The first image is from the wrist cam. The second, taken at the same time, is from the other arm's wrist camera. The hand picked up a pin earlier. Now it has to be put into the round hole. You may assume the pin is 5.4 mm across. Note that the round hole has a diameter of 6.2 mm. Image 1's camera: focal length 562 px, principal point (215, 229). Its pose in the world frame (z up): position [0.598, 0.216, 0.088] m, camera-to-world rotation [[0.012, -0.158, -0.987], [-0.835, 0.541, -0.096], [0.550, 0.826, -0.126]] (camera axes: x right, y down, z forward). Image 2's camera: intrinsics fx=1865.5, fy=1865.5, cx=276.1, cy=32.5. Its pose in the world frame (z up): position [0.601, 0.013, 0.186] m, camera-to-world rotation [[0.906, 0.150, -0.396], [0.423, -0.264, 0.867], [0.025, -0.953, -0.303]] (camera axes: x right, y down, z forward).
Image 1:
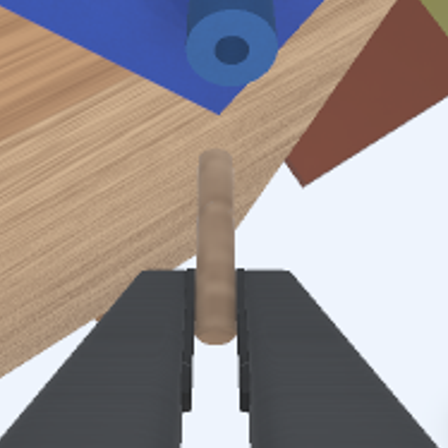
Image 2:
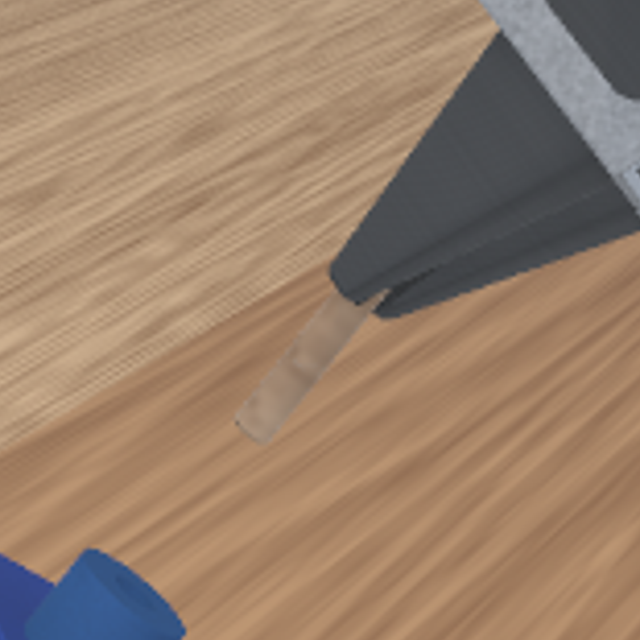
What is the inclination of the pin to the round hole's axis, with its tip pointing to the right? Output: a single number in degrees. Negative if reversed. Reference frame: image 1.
0
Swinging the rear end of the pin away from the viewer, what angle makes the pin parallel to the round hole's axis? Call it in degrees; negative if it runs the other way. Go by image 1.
0
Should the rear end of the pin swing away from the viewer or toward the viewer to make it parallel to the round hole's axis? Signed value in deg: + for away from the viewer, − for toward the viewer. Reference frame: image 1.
0
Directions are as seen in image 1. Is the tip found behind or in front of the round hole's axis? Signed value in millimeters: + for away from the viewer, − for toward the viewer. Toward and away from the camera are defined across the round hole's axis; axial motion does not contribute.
2.2
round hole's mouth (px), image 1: (231, 50)
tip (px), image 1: (215, 157)
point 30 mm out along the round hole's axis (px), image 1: (235, 180)
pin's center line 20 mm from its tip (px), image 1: (215, 267)
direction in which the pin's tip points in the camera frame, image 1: [0.00, -0.82, 0.57]
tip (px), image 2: (247, 433)
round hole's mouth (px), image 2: (134, 592)
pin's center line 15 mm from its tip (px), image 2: (322, 340)
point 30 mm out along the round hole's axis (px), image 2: (286, 400)
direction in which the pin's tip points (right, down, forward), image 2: [-0.62, 0.78, -0.03]
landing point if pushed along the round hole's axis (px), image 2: (131, 580)
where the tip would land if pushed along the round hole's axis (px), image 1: (215, 61)
